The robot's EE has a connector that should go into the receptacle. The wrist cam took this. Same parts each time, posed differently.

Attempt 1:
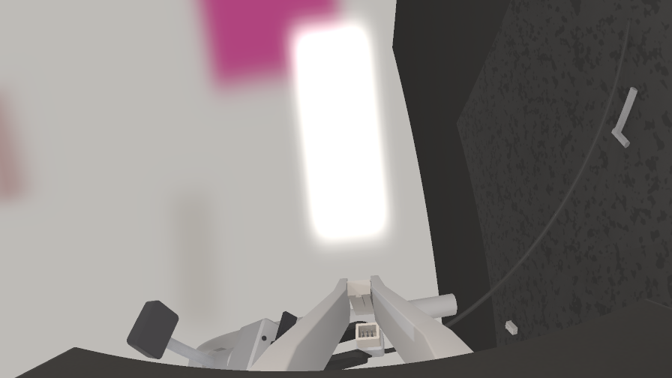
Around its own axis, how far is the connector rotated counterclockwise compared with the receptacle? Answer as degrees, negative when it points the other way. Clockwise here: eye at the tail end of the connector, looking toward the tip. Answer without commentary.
-0.3
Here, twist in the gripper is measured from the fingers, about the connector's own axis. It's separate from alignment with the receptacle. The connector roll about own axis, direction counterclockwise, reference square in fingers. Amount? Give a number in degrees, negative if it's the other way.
-3.5
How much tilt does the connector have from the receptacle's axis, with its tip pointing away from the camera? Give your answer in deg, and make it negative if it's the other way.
8.6
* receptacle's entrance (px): (367, 331)

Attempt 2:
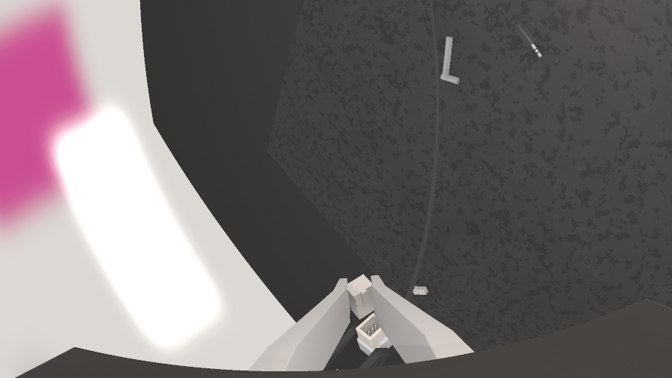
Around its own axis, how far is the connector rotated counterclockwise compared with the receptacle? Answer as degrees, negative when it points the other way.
-10.0
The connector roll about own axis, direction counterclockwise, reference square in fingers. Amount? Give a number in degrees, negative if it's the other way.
30.8
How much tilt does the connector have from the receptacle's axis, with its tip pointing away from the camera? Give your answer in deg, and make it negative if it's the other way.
4.3
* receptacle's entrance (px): (371, 326)
